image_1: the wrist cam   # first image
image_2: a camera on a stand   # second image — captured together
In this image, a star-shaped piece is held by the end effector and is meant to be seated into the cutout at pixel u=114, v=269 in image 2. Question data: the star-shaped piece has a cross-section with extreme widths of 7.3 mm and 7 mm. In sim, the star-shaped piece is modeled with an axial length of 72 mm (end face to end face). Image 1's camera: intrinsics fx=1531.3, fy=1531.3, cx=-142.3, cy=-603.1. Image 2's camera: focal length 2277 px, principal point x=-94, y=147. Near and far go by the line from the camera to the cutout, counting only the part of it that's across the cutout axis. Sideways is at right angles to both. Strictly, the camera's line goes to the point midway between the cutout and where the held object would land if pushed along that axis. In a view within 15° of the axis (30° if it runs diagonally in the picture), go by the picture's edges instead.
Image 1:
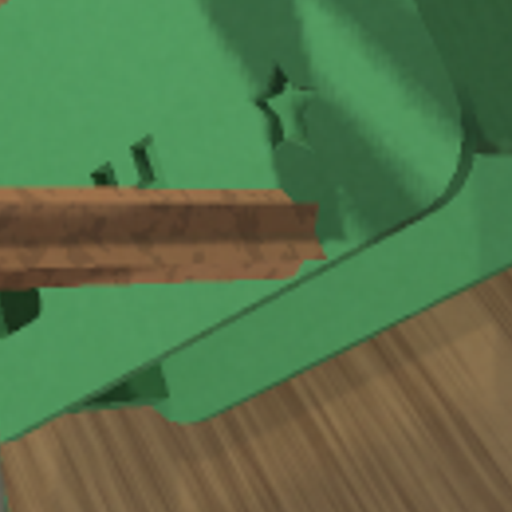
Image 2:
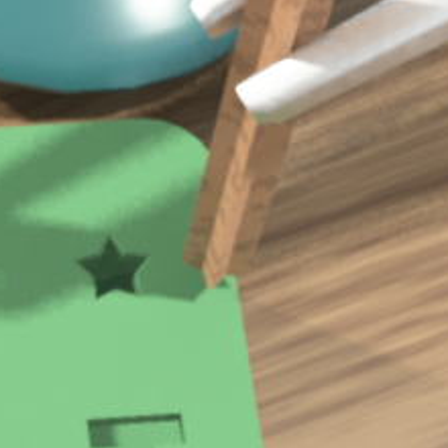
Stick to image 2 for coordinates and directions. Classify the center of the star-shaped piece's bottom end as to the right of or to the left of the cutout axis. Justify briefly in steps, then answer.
Tip at x=215, y=260, cutout at x=114, y=269
Gap along the axis ≈ 3.2 mm
Pushed straight in, it lands at x=212, y=272
Its miss has a component of 96.2 px to the right
Scale that way ≈ 9.06 px/mm
Offset = 96.2 / 9.06 = 10.6 mm
Answer: Right
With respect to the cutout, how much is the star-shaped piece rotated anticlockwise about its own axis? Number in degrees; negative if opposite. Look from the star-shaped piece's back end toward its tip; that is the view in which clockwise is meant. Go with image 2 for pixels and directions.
+17
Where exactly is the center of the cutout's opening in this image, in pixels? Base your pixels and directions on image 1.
x=282, y=110
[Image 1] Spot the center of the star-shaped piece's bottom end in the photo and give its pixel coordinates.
x=297, y=232
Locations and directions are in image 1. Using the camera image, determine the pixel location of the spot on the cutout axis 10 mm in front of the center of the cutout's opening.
x=213, y=107
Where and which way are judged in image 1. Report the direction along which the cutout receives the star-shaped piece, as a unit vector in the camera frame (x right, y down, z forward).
[0.81, 0.27, 0.52]
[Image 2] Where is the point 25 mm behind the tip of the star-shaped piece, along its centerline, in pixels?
x=246, y=151
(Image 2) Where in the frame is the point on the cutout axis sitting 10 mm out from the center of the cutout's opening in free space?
x=122, y=228
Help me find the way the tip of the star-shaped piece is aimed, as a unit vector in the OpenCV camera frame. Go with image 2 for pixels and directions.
[0.00, 0.48, 0.88]
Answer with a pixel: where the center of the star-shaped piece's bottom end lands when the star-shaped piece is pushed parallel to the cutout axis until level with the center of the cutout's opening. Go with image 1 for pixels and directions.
x=320, y=232
